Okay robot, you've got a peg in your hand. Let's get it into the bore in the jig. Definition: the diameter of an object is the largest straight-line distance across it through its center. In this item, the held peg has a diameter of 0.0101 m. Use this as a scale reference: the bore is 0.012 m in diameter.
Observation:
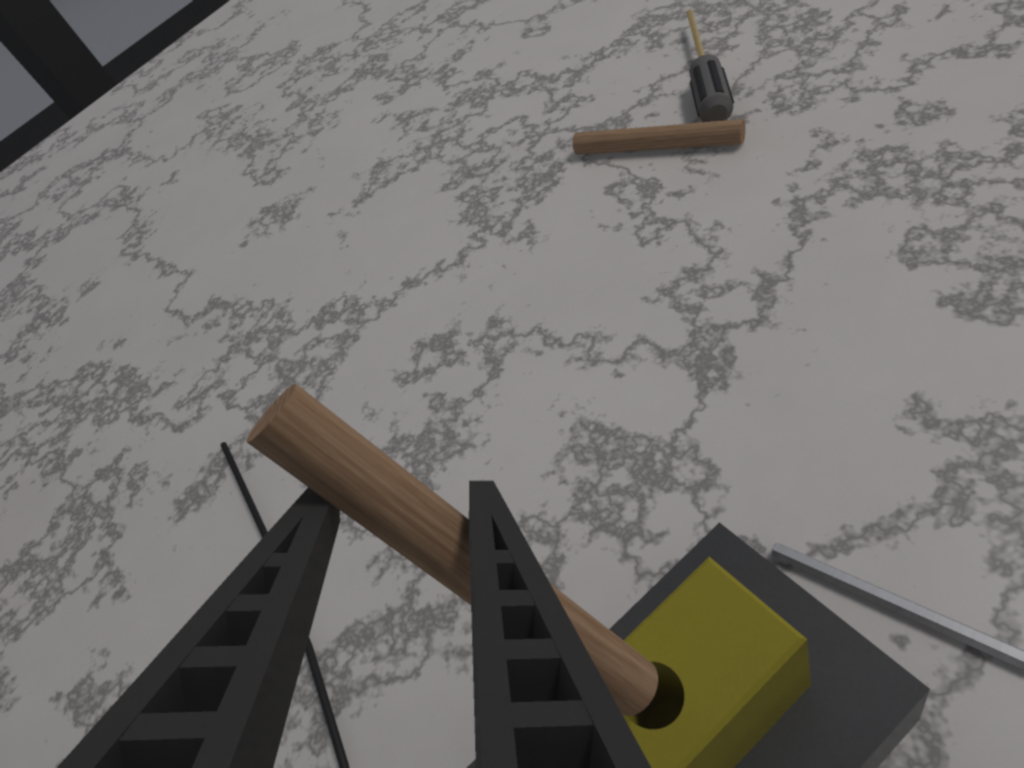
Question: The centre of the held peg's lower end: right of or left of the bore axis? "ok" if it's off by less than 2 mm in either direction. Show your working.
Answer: Bottom at (634, 686), bore at (651, 694)
Gap along the axis ≈ 10.3 mm
Pushed straight in, it lands at (645, 703)
Its miss has a component of 6.7 px left
Scale that way ≈ 5.42 px/mm
Offset = 6.7 / 5.42 = 1.2 mm
=> ok
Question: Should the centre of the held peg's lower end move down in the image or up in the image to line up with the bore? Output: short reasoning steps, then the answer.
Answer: Bottom at (634, 686), bore at (651, 694)
Gap along the axis ≈ 10.3 mm
Pushed straight in, it lands at (645, 703)
Its miss has a component of 8.2 px down in the image
Scale that way ≈ 5.76 px/mm
Offset = 8.2 / 5.76 = 1.4 mm
=> Up
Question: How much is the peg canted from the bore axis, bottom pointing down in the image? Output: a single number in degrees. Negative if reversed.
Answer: 15
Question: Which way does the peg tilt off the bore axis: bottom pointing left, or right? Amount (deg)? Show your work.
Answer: Bottom at (634, 686)
50 mm back along its center line: (421, 525)
If it were straight, that would be at (550, 565)
The difference has a component of 151.1 px left
At about 7.0 px/mm, that's 151.1 / 7.0 = 21.6 mm
Its upper end leans asin(21.6 / 50) = 26° that way, so its bottom points right
=> 26 degrees right
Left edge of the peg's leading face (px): (611, 696)
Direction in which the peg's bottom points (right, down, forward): [0.69, 0.63, 0.35]
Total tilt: 30 degrees
